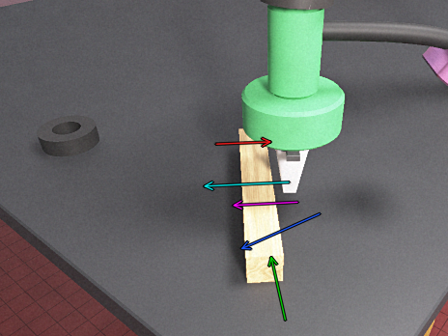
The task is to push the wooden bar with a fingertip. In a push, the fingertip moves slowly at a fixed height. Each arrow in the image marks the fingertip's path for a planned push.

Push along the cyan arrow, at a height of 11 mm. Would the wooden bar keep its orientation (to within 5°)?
No
